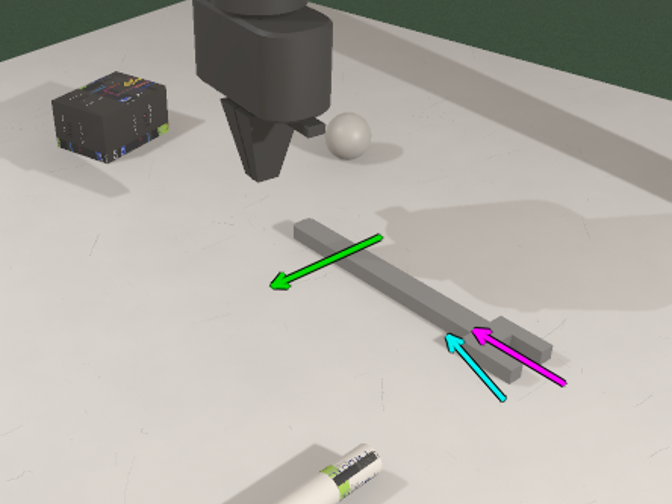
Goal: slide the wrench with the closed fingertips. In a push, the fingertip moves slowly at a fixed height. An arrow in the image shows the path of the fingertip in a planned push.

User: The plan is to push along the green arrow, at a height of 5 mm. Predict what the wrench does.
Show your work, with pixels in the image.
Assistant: The push goes from [379, 237] to [273, 285].
In the image, it goes mostly left.
The center of mass is at [415, 295].
The push's line passes above the center of mass.
Pushing left, above the center of mass, turns it counterclockwise.
Answer: It slides, and turns counterclockwise by about 35° (seen from above).
